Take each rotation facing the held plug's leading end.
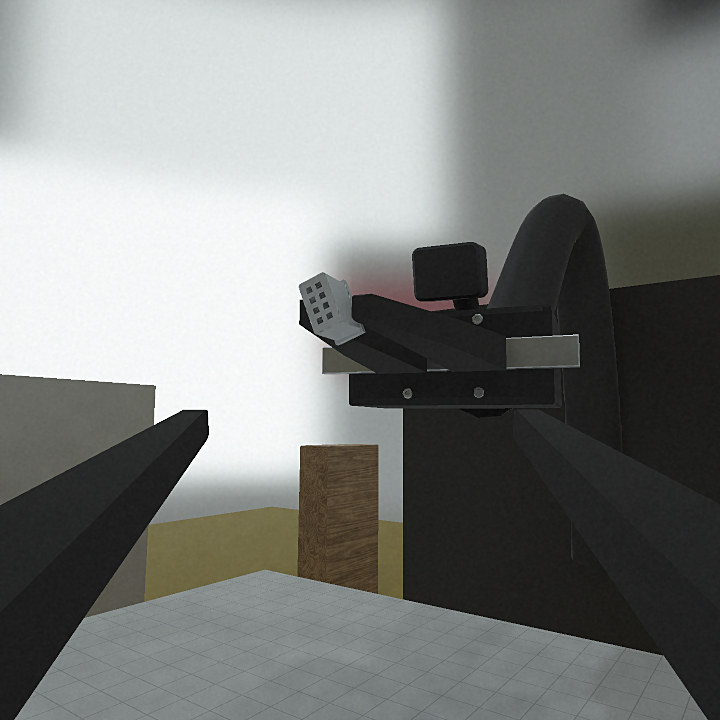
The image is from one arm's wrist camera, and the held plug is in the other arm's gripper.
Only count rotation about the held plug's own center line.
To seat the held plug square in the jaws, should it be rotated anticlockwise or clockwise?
Clockwise

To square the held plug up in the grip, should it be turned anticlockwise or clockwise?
Clockwise
